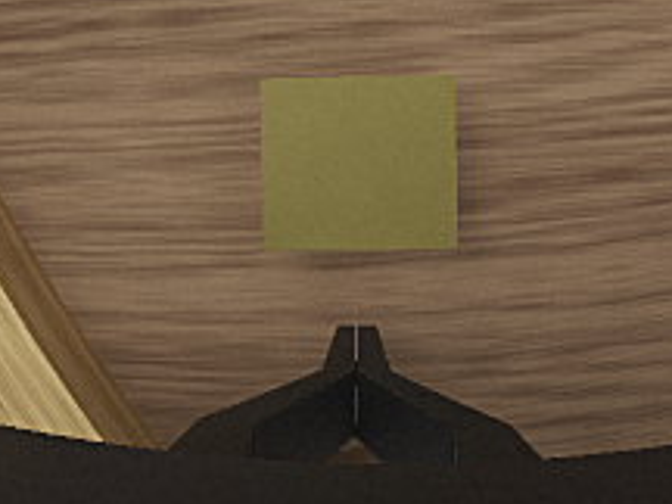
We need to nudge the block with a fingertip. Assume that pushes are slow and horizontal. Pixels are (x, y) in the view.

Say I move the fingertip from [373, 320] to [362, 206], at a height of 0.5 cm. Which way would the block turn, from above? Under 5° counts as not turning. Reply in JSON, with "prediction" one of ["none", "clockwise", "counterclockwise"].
{"prediction": "none"}
